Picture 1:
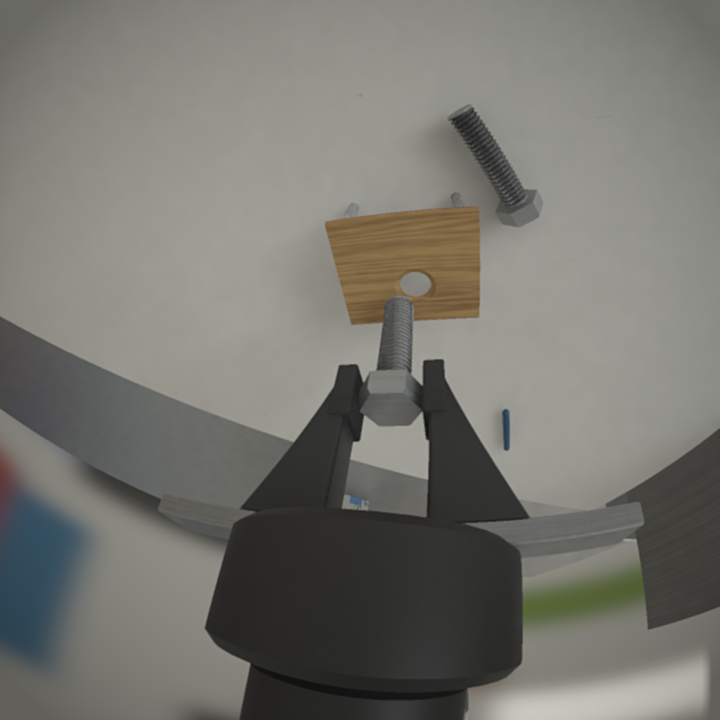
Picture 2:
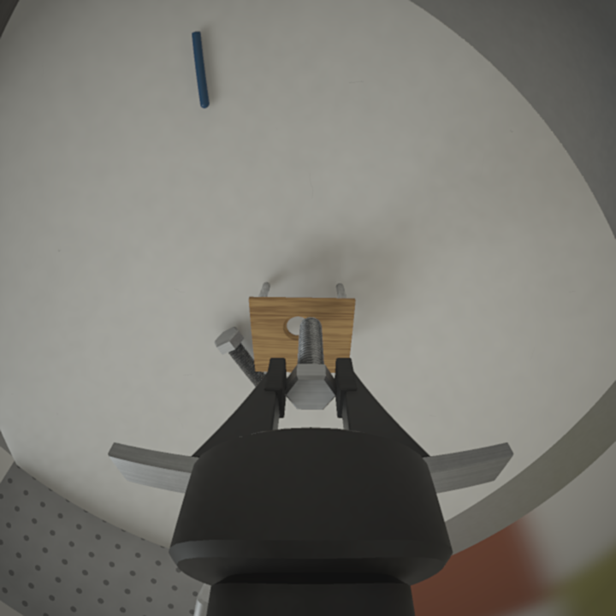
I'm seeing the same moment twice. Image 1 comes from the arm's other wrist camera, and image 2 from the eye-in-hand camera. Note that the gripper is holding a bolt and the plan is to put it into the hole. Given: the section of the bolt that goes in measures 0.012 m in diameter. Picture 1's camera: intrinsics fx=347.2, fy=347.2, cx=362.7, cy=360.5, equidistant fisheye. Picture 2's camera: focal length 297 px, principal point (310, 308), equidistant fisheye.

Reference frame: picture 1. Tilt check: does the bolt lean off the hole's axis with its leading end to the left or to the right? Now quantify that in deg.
0 degrees

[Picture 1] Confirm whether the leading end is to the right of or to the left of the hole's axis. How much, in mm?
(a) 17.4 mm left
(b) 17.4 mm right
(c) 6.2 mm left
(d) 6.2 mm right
c

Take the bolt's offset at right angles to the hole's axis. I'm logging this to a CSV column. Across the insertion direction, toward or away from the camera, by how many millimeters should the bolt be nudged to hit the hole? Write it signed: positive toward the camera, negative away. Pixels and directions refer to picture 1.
6.0
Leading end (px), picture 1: (399, 306)
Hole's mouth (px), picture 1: (415, 287)
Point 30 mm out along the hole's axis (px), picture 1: (414, 333)
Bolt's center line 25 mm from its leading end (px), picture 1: (395, 348)
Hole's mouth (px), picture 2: (298, 327)
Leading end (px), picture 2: (310, 326)
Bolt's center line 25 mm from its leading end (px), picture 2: (310, 353)
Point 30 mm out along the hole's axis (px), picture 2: (295, 360)
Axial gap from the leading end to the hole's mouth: 6.3 mm
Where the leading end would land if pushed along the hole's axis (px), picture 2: (310, 320)
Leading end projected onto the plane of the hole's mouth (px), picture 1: (400, 298)
